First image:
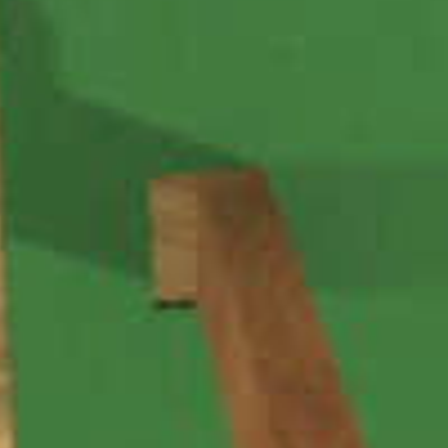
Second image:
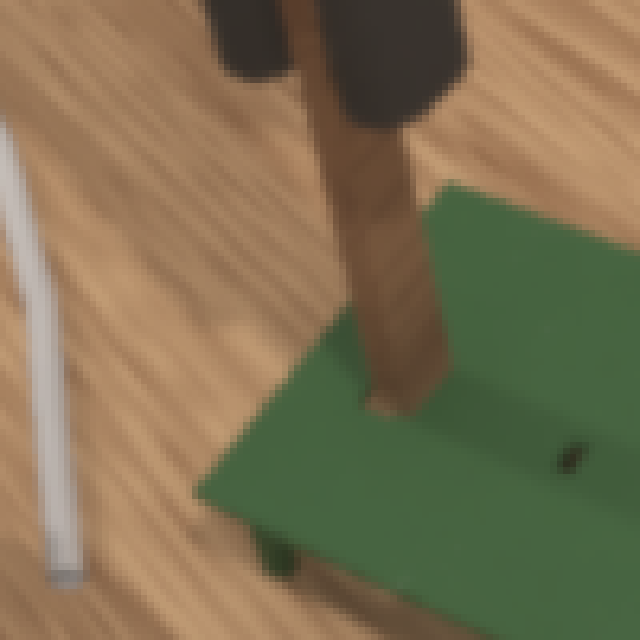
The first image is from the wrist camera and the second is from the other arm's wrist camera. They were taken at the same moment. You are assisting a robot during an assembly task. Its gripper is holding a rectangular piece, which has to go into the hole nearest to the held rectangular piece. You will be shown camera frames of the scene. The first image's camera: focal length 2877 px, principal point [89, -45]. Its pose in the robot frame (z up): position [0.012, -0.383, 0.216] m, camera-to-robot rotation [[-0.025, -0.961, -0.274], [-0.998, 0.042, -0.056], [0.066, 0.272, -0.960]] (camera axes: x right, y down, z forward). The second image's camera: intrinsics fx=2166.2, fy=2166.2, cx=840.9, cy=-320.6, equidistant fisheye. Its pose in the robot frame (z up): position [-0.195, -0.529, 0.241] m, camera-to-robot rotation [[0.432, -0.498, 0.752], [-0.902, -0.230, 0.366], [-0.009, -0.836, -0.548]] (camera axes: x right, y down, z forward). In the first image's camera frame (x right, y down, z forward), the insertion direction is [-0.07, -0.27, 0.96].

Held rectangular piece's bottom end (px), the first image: [228, 232]
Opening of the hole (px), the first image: [189, 242]
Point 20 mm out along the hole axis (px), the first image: [218, 353]
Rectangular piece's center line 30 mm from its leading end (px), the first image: [282, 406]
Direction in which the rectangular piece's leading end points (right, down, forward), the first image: [-0.07, -0.27, 0.96]
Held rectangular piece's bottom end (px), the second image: [416, 387]
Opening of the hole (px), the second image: [395, 383]
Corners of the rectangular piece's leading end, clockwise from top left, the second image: [422, 354], [453, 368], [410, 421], [378, 405]
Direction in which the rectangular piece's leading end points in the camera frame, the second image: [0.01, 0.84, 0.55]
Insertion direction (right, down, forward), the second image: [0.01, 0.84, 0.55]
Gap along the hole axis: 0.1 mm
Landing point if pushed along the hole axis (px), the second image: [416, 387]
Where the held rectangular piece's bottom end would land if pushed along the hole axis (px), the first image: [228, 231]
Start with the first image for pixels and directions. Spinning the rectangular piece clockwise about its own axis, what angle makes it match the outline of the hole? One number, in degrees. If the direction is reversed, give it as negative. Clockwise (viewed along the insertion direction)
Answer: -2.4
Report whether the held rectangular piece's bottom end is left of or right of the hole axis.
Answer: Right
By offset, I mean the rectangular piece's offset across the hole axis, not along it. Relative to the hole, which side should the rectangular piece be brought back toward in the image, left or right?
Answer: Left
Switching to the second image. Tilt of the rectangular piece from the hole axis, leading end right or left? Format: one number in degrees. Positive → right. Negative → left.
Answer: 0.0
